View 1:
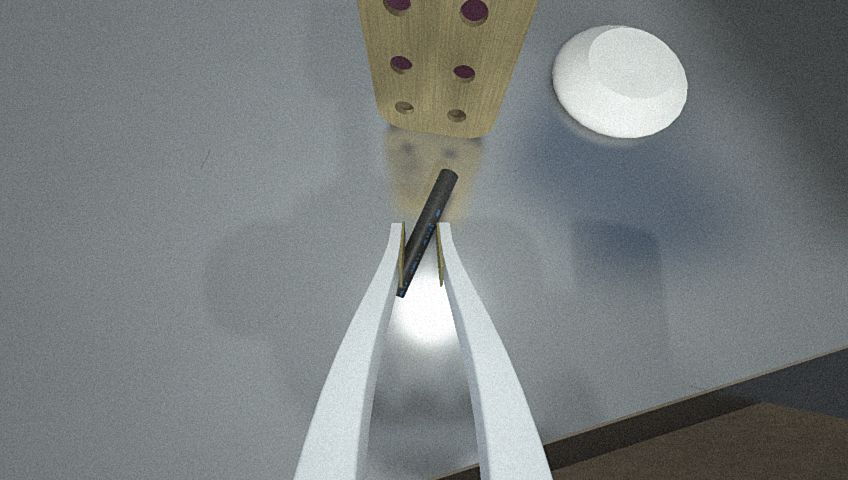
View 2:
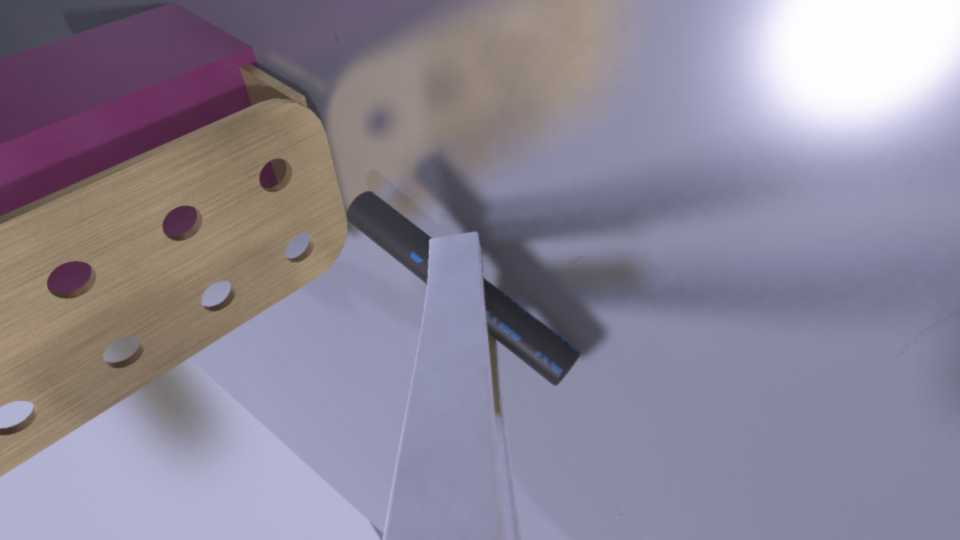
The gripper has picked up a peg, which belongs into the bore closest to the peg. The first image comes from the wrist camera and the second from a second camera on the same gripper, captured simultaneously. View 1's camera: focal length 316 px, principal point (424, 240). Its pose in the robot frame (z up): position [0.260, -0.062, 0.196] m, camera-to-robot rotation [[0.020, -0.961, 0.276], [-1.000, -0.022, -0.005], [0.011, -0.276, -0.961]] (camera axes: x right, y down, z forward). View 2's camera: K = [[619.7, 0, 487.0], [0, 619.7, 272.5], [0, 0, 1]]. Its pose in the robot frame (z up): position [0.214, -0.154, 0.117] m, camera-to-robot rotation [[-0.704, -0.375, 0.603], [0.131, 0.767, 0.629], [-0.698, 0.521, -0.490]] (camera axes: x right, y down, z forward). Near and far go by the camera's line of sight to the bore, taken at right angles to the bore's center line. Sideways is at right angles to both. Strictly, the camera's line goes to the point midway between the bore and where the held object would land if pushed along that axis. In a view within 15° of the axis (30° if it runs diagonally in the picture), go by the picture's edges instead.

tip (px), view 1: (450, 173)
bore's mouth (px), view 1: (456, 115)
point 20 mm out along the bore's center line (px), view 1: (450, 151)
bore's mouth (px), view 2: (276, 175)
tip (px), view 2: (359, 205)
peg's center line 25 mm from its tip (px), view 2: (435, 265)
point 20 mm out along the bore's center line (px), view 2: (319, 208)
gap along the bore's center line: 28 mm
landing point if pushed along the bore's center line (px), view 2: (295, 161)
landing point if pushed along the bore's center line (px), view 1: (457, 124)
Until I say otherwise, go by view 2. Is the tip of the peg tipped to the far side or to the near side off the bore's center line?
near side
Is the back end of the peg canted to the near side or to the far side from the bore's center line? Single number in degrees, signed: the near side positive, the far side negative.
-16
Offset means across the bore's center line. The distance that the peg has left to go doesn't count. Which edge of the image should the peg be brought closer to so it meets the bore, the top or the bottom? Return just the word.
bottom
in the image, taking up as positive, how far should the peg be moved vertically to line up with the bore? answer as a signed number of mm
-6 mm
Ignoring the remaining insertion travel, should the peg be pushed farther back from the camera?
No.
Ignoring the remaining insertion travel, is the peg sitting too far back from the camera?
Yes.
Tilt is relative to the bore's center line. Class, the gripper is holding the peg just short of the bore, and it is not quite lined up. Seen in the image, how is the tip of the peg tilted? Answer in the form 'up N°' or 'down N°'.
up 2°
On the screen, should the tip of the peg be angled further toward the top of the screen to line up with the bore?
No
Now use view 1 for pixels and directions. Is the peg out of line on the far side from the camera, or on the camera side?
On the far side from the camera, 6 mm.
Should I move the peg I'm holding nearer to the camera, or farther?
I should move it nearer.
